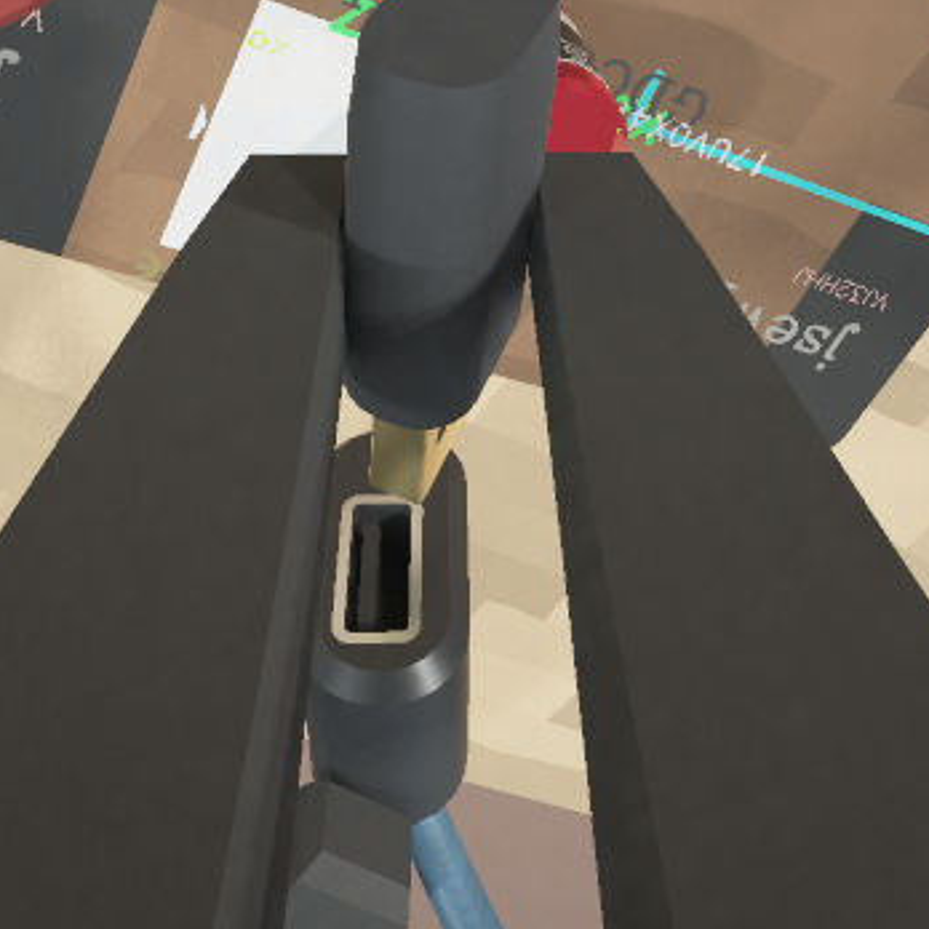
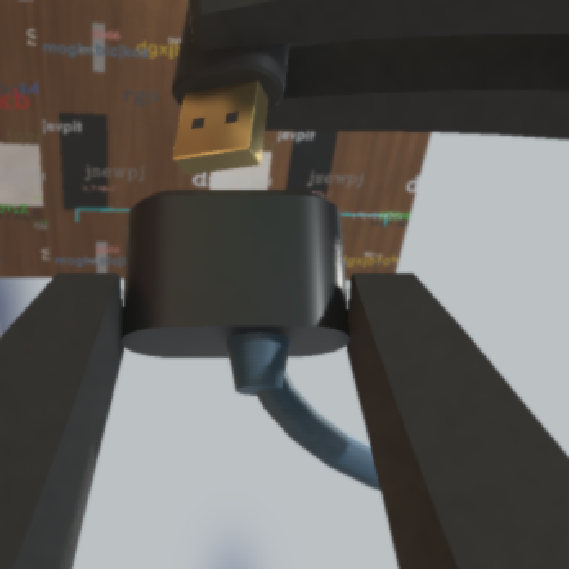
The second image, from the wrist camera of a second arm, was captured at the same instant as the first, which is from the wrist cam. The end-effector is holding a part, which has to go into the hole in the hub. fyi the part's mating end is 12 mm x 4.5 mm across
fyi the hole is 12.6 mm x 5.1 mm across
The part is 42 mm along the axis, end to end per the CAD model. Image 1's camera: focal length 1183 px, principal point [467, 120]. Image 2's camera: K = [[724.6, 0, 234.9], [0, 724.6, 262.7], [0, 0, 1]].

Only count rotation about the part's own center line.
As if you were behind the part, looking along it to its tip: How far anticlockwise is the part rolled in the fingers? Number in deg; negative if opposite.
-24
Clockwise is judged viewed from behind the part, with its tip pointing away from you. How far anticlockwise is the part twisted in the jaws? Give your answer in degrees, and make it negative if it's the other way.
-24
